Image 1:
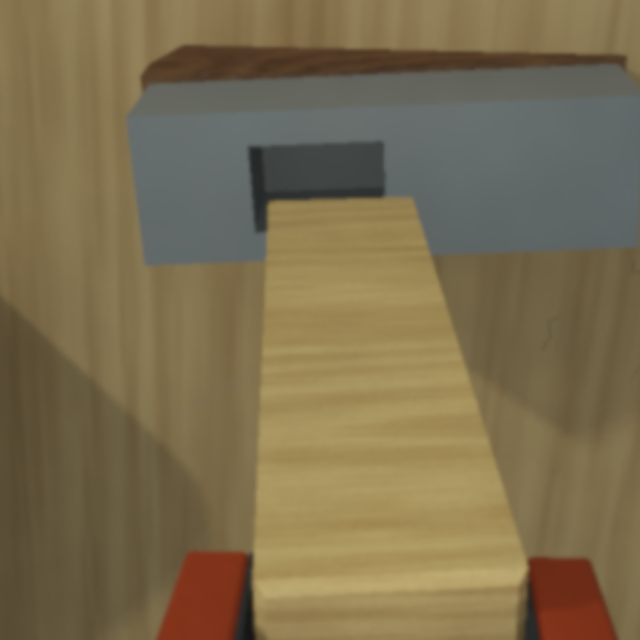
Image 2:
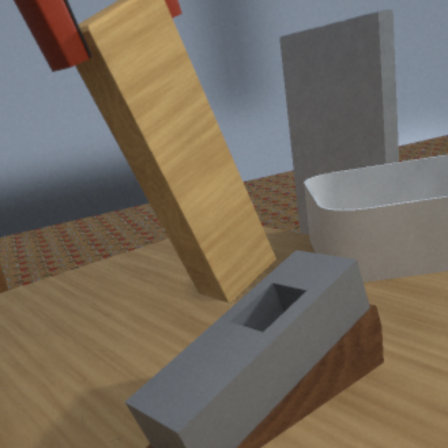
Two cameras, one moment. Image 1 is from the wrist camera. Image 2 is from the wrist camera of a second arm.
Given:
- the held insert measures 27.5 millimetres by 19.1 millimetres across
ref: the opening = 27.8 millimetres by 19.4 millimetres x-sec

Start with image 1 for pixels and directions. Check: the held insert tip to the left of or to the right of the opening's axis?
right
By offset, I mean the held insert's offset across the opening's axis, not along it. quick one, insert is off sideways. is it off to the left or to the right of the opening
to the right
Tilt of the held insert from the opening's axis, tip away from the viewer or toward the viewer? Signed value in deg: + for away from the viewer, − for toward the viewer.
1
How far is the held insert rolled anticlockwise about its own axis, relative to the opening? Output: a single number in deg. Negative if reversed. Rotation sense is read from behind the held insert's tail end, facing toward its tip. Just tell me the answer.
-2
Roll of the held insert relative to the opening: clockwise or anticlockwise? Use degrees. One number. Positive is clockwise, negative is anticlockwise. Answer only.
2
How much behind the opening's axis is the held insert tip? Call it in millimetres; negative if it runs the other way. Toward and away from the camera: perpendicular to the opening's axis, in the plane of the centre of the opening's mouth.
5
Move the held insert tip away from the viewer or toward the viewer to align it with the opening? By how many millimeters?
toward, 5 mm
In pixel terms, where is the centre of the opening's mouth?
x=318, y=187
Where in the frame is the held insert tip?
x=340, y=242
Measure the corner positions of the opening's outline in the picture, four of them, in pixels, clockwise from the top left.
x=247, y=146, x=383, y=140, x=386, y=228, x=255, y=233
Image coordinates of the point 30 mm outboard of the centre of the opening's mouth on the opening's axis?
x=311, y=247
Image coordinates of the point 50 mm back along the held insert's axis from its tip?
x=357, y=375
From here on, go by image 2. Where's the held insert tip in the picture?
x=238, y=278
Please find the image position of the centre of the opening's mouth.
x=268, y=306
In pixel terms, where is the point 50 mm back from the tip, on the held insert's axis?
x=184, y=169
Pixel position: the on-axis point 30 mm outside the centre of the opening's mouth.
x=244, y=244
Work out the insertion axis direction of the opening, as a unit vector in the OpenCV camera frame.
[0.36, 0.79, 0.50]
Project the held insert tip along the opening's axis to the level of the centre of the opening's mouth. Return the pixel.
x=251, y=310
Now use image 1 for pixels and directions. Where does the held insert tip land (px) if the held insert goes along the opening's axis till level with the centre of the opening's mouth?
x=342, y=210
